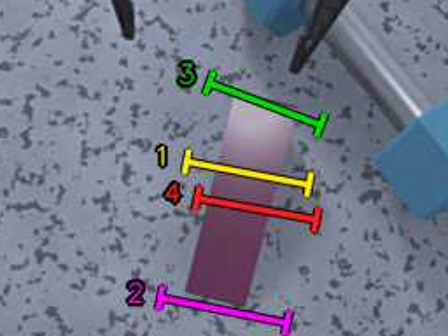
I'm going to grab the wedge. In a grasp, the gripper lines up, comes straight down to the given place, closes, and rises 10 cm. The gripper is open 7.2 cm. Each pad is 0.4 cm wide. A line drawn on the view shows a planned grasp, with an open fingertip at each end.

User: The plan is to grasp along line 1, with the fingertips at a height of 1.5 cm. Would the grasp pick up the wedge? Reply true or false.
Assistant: true
